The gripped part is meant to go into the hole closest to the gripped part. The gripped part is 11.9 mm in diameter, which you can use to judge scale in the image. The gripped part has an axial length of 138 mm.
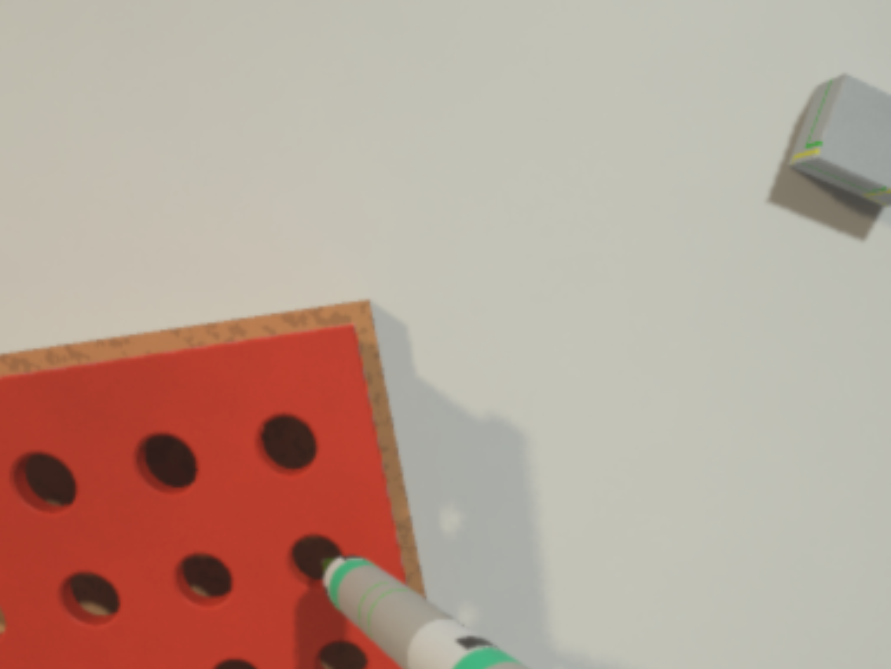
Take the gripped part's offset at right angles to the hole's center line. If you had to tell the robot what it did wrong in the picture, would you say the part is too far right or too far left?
I'd say it's too far right.

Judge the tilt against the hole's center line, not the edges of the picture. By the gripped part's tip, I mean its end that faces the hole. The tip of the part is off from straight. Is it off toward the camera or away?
away

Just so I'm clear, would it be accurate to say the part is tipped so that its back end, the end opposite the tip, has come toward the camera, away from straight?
Yes

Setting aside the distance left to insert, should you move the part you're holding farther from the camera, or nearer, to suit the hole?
Farther

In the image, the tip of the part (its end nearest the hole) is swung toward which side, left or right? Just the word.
left

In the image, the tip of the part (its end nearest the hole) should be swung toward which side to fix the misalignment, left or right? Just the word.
right
